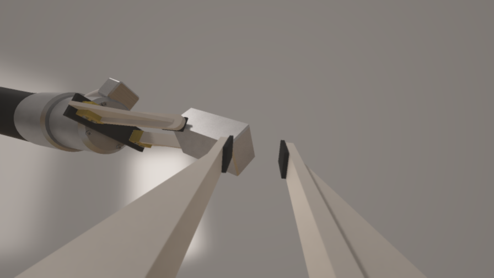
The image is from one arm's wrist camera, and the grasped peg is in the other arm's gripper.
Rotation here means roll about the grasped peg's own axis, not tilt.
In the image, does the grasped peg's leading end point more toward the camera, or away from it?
toward
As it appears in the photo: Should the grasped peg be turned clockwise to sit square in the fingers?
no
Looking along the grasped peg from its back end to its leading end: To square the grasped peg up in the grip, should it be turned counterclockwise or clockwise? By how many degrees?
clockwise, 28°
